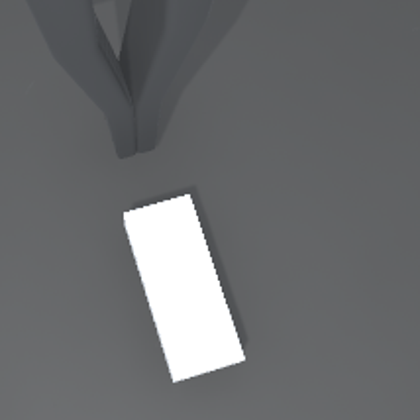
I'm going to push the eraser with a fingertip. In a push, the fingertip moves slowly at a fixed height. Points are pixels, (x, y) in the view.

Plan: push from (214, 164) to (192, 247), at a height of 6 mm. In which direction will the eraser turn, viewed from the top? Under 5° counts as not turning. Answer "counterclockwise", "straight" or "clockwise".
counterclockwise
